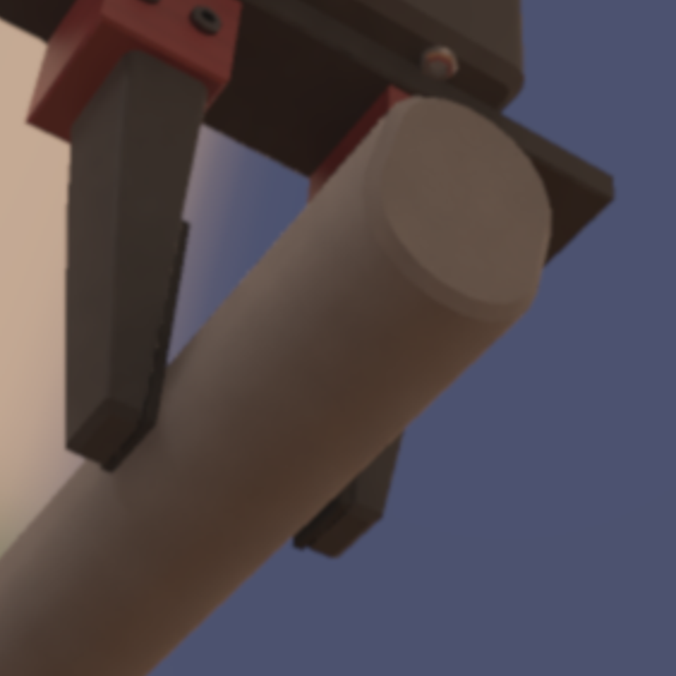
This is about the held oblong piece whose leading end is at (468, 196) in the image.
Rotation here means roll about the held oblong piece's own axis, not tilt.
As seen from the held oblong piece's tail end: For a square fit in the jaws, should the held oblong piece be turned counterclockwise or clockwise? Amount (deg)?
clockwise, 12°

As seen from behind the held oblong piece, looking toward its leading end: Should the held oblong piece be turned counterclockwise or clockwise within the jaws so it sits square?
clockwise
